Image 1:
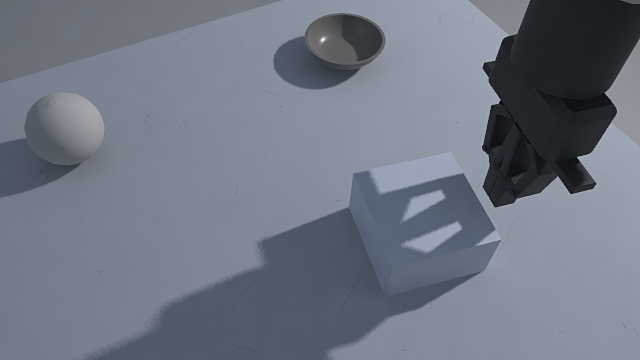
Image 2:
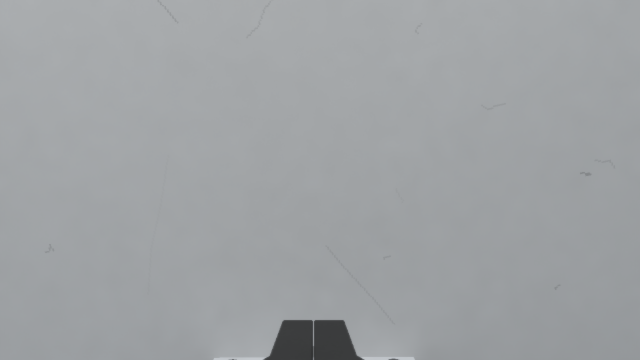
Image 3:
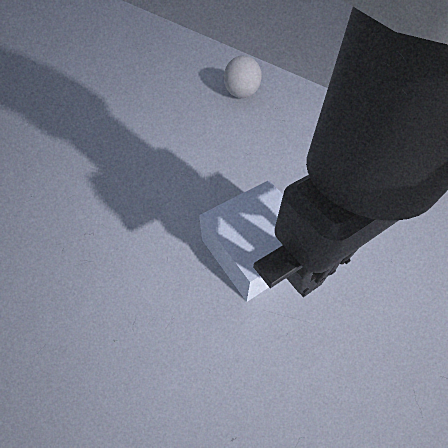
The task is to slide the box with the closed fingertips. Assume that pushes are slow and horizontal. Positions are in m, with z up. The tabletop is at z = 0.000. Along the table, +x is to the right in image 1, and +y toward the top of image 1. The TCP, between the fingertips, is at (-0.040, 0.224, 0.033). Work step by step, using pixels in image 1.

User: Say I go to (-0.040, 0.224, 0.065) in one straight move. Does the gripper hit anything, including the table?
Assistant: Path of the gripper's tip: (498, 194) to (511, 167)
Height above the table: 0.033 m to 0.065 m
Nothing is in the way.
Answer: No.
